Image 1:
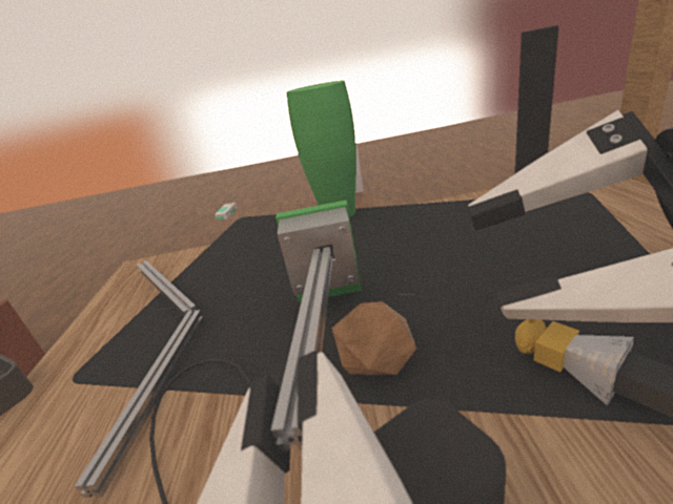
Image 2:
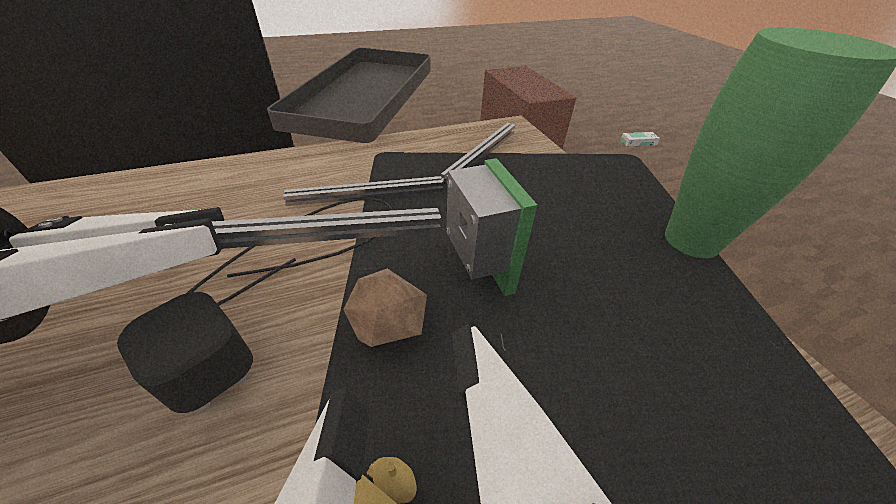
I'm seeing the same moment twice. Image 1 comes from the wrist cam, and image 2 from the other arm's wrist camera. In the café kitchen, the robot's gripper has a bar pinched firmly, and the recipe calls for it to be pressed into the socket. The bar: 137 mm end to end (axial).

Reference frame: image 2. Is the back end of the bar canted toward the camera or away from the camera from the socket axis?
Away
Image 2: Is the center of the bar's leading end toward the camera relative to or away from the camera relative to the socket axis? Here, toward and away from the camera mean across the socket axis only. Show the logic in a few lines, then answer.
Image 2: tip at (438, 219), socket at (462, 225)
Image 1: tip at (323, 255), socket at (325, 253)
Let g be the gap along the axis, d the offset away from image 2's camera, and s the offset downward in image 2
s ≈ -5.8 mm
In image 2 it looks 13.0 mm out along the axis: 0.95 g + 0.31 d = 13.0
In image 1 it looks -1.4 mm across the axis (right is positive): -0.69 d + 0.72 s = -1.4
Solving: g = 15.0 mm, d = -4.0 mm
So: Toward
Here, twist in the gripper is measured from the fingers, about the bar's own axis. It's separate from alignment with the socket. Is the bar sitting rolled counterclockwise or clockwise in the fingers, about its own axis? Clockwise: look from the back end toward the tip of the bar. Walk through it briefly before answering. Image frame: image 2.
Across its tip, its midline runs from (438, 226) to (439, 212)
Square in the fingers, that would run from (438, 228) to (438, 211)
So it's rolled about 19° clockwise
So: Clockwise
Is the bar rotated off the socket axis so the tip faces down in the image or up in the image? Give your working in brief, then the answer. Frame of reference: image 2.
Tip at (438, 219)
50 mm back along its center line: (349, 226)
If it were straight, that would be at (351, 237)
The difference has a component of 11.7 px up in the image
At about 1.85 px/mm, that's 11.7 / 1.85 = 6.3 mm
Its back end leans asin(6.3 / 50) = 7° that way, so its tip points down in the image
So: Down
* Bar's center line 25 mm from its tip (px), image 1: (320, 273)
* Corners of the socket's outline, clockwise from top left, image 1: (315, 248), (332, 244), (335, 259), (318, 262)
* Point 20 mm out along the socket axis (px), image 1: (327, 268)
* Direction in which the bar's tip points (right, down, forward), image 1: [0.04, -0.41, 0.91]
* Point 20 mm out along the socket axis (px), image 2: (431, 231)
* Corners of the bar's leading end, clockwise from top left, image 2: (437, 207), (441, 218), (439, 232), (436, 221)
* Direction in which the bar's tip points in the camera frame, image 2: [0.97, -0.09, 0.23]
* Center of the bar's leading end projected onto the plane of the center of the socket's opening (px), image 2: (463, 215)
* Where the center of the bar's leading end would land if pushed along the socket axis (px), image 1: (322, 244)
